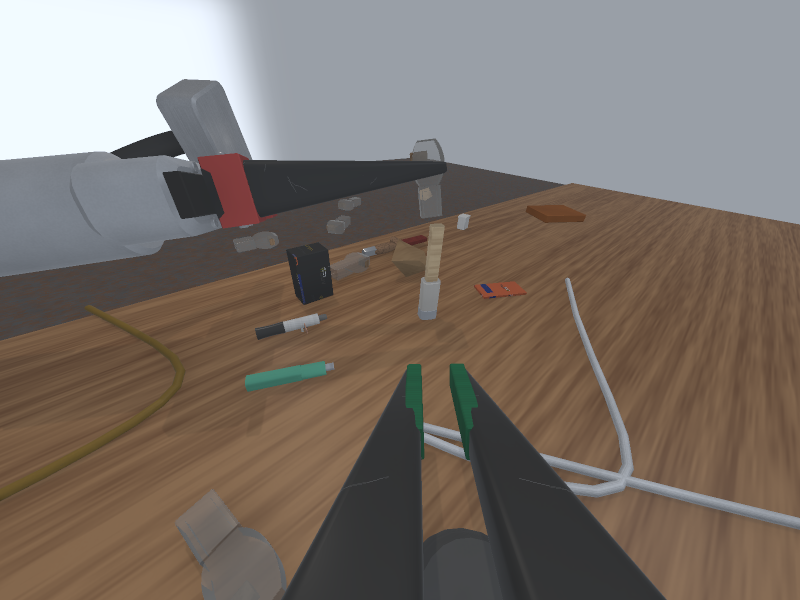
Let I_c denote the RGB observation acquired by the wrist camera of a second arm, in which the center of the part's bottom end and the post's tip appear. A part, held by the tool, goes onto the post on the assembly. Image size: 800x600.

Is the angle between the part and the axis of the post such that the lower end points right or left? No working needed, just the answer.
Right
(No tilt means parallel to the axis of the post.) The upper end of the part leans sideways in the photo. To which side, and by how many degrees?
Left, 10°
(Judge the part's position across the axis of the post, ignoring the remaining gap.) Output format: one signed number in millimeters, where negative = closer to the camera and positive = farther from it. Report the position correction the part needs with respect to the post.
-5.1
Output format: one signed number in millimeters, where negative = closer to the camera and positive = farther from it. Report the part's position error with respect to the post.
5.1
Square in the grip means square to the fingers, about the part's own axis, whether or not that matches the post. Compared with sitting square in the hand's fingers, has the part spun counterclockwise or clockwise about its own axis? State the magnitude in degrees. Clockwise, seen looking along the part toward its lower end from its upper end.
Clockwise, 11°
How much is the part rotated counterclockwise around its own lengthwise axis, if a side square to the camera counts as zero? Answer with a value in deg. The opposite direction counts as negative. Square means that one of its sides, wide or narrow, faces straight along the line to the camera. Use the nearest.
8
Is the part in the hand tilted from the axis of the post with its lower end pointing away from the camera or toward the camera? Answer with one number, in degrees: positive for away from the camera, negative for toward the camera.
-11
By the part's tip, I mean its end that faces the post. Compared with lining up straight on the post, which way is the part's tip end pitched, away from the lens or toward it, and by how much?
Toward the lens, 11°
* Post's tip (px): (437, 225)
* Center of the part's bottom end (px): (431, 216)
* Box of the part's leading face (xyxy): [420, 214, 442, 218]
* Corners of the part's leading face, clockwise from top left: (420, 216), (439, 214), (442, 215), (422, 218)
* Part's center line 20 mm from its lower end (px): (428, 182)
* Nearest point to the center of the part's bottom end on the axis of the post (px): (438, 219)
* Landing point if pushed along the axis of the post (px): (430, 222)
